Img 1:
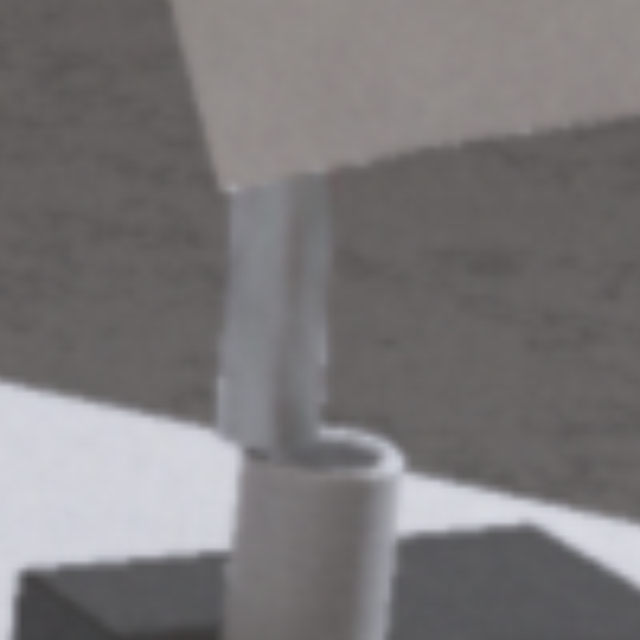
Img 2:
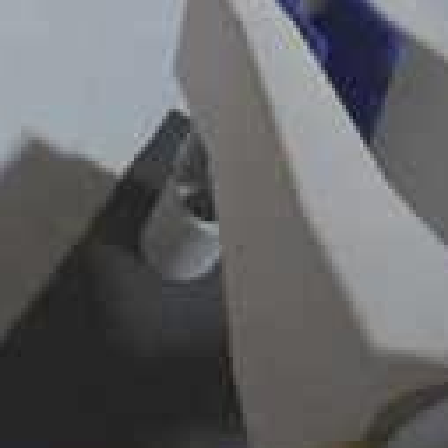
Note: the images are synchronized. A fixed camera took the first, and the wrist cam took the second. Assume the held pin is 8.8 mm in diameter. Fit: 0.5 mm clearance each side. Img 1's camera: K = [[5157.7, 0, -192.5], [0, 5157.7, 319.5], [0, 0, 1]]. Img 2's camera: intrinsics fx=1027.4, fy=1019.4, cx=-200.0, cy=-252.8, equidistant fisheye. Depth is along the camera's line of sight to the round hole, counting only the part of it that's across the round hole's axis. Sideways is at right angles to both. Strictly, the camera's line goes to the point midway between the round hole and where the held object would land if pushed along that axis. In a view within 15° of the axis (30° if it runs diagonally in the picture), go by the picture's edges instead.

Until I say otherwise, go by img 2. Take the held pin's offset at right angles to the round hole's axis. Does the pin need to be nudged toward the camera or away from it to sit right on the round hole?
Toward it

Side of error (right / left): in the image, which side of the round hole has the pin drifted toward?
Left

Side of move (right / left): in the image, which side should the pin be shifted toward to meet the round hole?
Right
